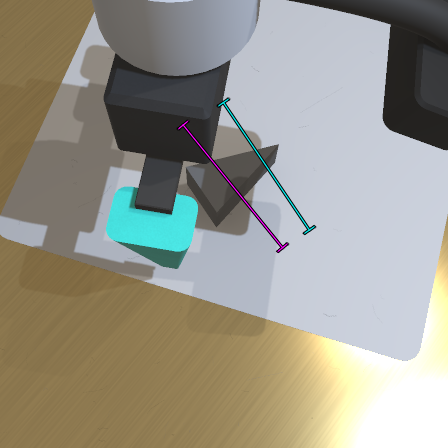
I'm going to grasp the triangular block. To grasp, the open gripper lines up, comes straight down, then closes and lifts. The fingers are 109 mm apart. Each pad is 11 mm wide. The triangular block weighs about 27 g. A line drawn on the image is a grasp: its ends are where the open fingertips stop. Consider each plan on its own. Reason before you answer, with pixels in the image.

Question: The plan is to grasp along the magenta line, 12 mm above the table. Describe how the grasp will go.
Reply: Open fingertips: (183, 125) and (282, 247)
Way in: clear.
The fingers overlap it by 15 mm from their tips.
Width at the pads: 25 mm
Once gripped, the pads press on it about 15° from head-on.
Weight: about 27 g
Center of mass: (227, 182), 2 mm horizontally from the middle of where it's gripped
The pads can hold that.
Answer: It's held firmly, and lifts cleanly.

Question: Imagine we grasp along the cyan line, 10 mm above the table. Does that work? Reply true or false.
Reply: Open fingertips: (223, 102) and (309, 230)
Way in: clear.
The fingers overlap it by 18 mm from their tips.
Width at the pads: 8 mm
Once gripped, the pads press on it about 15° from head-on.
Weight: about 27 g
Center of mass: (227, 182), 30 mm horizontally from the middle of where it's gripped
The pads can hold that.
Answer: true
